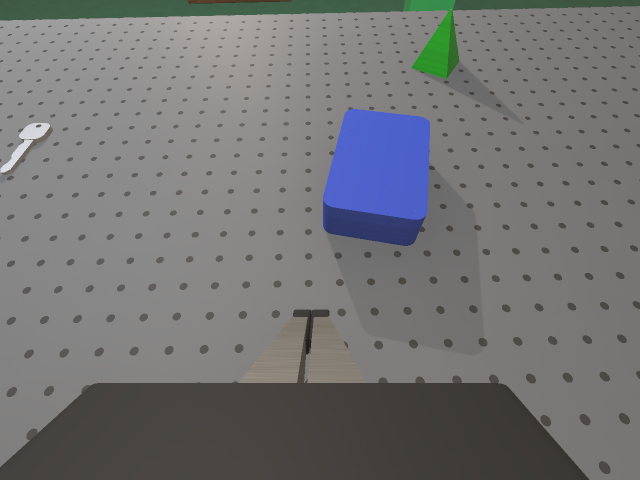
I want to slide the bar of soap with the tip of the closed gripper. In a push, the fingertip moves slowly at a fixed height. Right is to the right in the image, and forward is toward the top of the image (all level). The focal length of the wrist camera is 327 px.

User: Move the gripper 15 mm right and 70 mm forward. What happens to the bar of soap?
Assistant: It slides, and turns clockwise by about 5° (seen from above).
